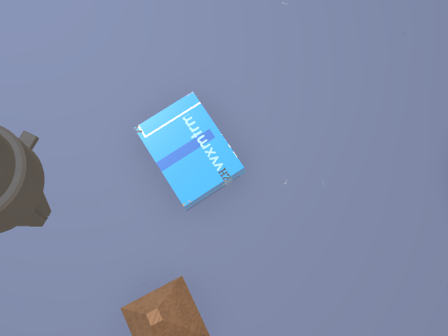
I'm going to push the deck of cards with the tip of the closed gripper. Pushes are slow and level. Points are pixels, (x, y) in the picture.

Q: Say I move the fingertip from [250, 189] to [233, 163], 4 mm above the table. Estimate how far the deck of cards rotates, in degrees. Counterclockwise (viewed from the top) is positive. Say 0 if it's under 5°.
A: 14
